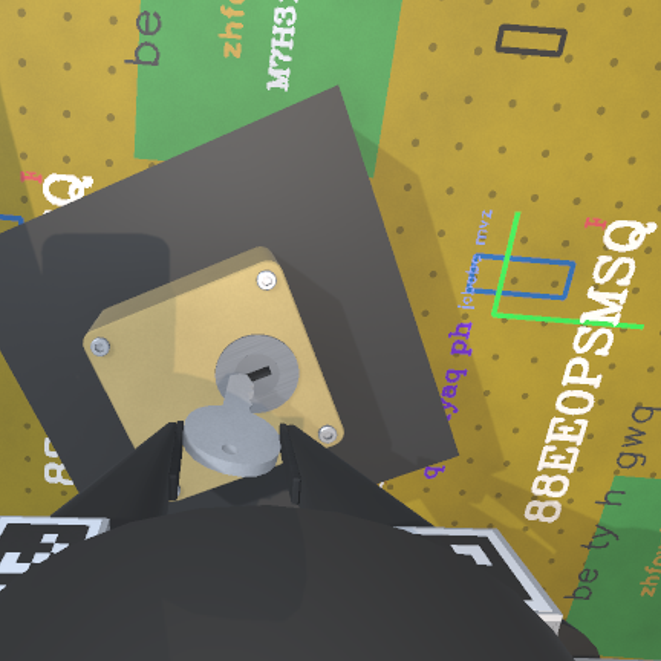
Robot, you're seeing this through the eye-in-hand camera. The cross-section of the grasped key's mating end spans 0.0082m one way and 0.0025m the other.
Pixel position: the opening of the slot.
(257,375)
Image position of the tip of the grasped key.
(242,377)
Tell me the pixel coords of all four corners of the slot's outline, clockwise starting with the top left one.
(242,375), (268,365), (272,374), (245,384)
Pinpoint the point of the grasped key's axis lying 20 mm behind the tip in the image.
(236,409)
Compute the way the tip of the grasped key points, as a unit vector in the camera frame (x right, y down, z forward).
[0.15, -0.34, 0.93]
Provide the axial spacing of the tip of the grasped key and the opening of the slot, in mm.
3 mm
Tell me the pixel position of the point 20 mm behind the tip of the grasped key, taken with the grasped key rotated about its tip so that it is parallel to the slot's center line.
(246,406)
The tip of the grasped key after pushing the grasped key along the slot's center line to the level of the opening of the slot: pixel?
(242,374)
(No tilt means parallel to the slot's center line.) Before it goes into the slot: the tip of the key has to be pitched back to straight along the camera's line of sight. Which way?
Away from the lens
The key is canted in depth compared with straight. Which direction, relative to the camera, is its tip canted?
Toward the camera
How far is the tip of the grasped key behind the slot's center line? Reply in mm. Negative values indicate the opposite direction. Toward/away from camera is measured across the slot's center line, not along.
-1
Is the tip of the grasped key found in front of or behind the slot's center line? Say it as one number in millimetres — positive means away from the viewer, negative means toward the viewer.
-1
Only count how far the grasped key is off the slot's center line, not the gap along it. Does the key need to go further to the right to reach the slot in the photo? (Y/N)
Y
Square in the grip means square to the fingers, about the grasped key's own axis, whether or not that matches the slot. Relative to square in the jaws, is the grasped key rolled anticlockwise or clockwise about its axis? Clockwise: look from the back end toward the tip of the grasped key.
Clockwise
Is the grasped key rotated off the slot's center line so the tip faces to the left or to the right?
Right
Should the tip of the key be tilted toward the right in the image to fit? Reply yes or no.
no
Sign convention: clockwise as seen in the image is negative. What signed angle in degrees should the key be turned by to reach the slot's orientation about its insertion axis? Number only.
34
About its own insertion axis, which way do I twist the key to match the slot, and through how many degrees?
Counterclockwise, through 34 degrees.
